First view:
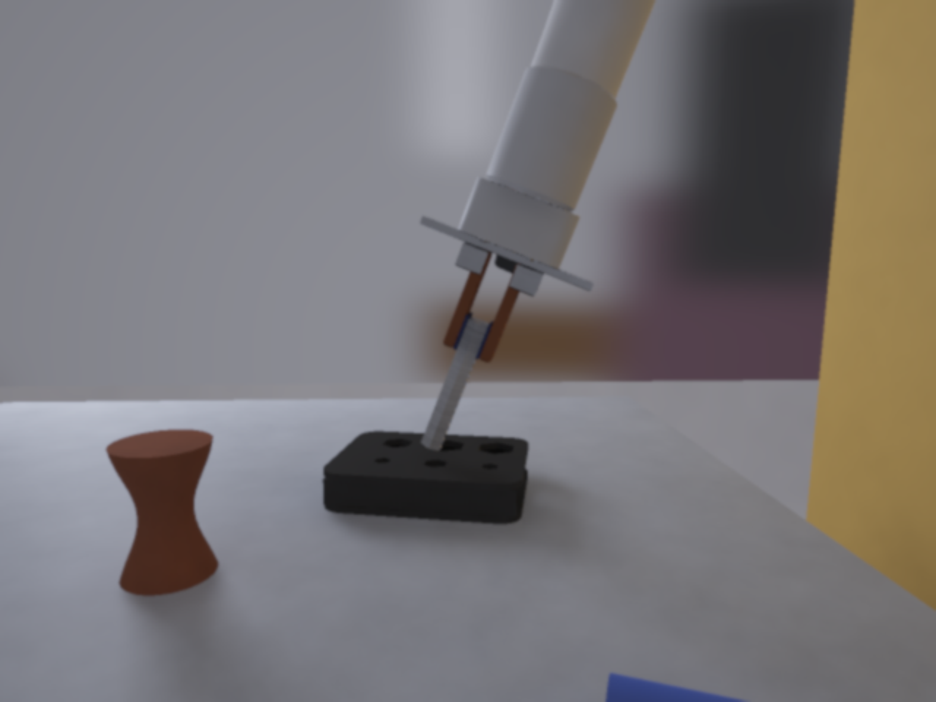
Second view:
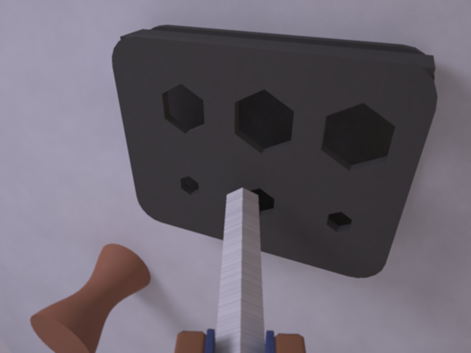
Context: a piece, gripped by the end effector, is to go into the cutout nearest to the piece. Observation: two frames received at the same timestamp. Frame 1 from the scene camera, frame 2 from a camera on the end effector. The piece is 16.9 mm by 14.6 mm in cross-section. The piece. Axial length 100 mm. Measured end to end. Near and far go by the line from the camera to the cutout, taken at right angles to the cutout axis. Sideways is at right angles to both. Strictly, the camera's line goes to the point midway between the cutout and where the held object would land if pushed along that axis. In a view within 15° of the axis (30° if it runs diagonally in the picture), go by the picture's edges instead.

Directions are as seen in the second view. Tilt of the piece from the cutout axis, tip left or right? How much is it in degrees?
Left, 19°

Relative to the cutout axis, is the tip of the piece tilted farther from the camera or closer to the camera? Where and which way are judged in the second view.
Farther

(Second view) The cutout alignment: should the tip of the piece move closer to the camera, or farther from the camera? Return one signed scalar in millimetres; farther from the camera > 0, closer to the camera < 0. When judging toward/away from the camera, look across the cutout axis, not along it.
+4.3

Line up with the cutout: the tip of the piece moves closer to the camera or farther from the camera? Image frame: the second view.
Farther
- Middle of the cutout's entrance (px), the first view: x=435, y=463
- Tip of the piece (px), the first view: x=430, y=446
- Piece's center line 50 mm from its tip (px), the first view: x=454, y=384
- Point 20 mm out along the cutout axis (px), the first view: x=435, y=436
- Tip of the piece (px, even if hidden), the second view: x=242, y=200
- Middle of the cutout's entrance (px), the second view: x=259, y=202
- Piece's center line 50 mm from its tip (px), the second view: x=241, y=283
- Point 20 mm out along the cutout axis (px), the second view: x=244, y=227
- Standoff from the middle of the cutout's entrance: 10.3 mm
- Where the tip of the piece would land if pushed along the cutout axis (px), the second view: x=249, y=189
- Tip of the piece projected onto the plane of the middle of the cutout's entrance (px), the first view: x=430, y=460

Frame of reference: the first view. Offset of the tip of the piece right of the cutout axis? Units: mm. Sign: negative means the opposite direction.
-3.6

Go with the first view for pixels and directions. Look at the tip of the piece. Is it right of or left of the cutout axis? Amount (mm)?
Left, 3.6 mm
